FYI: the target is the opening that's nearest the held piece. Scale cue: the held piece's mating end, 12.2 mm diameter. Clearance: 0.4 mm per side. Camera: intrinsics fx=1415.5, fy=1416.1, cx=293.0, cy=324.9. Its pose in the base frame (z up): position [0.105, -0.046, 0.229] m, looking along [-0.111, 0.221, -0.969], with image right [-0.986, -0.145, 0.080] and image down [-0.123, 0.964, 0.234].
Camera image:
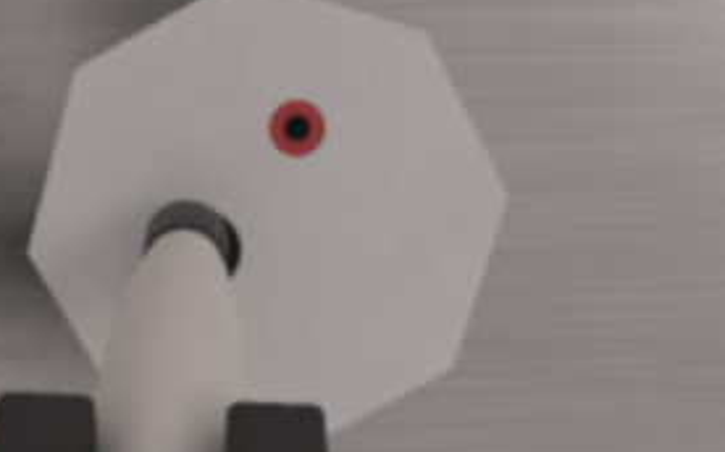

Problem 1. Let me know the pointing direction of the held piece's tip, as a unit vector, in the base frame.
[-0.02, -0.25, -0.97]
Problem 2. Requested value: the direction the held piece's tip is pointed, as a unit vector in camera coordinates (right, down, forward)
[-0.02, -0.47, 0.88]
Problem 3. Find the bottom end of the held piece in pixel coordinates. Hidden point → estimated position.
[187, 236]
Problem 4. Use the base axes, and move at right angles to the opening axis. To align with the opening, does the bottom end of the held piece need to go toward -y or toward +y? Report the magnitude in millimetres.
2.5 mm +y
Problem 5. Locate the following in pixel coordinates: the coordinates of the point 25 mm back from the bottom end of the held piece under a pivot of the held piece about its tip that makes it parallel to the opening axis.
[188, 269]
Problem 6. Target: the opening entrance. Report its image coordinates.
[199, 250]
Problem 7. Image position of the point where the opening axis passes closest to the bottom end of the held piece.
[199, 254]
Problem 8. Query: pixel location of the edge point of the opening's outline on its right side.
[241, 249]
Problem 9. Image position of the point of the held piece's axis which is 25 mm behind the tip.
[178, 313]
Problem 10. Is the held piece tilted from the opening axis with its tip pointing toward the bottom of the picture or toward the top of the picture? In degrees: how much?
14° up
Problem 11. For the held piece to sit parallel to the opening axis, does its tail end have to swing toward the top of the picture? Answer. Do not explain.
yes
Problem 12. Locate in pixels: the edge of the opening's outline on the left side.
[156, 251]
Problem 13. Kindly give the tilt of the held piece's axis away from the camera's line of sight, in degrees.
25
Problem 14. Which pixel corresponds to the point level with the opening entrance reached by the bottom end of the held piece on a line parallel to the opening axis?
[187, 232]
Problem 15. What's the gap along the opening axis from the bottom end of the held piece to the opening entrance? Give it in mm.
Can't tell exactly from nearly end-on: about 0 to 20 mm. A look from the side would settle it.
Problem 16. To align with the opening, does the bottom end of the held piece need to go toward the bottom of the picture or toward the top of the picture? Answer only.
down
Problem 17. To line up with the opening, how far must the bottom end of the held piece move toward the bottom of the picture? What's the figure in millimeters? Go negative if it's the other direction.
2.8
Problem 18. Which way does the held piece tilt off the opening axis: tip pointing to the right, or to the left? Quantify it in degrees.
3° right
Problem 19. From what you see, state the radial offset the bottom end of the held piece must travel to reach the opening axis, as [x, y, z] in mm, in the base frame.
[-2.2, 2.5, 0.0]
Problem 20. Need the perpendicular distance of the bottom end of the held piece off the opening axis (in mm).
3.3
